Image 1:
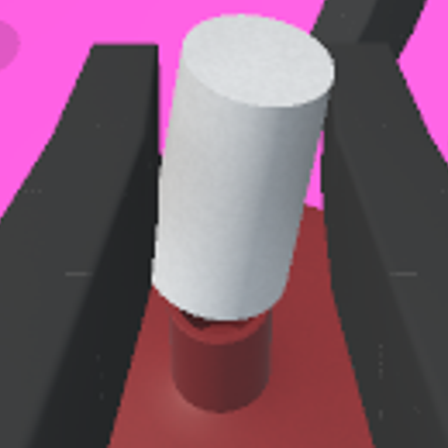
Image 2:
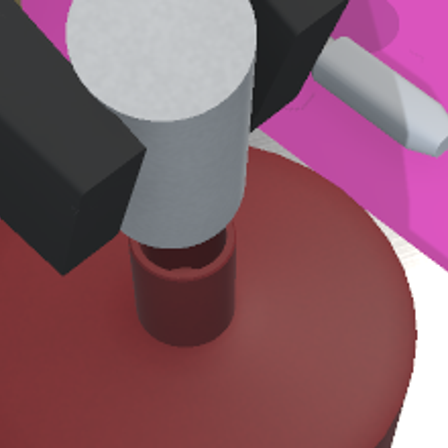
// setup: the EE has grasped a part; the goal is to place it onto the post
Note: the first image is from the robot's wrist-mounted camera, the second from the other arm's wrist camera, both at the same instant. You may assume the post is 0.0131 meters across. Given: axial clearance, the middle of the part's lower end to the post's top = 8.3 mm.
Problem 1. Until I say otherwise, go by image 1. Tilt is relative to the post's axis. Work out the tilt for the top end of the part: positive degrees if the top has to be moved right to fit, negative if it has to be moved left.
-9.7°
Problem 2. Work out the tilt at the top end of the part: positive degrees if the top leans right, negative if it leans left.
+9.7°
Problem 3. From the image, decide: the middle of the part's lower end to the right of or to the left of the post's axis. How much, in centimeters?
0.0 cm
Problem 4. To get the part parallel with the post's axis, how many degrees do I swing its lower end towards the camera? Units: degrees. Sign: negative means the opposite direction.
-10.7
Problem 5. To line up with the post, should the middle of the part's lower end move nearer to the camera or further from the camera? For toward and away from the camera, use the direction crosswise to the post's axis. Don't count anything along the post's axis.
further
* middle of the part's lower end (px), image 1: (216, 266)
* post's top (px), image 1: (219, 295)
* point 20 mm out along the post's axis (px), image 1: (218, 189)
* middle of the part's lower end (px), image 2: (170, 179)
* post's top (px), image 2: (182, 235)
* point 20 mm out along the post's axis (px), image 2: (176, 118)
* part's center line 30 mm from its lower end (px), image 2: (161, 33)
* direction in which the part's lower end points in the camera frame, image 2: [-0.04, 0.18, 0.98]
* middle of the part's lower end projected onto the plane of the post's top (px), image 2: (173, 224)
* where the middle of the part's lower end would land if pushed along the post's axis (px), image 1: (216, 308)
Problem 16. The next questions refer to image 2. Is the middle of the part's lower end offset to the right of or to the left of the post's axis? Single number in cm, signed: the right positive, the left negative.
-0.1
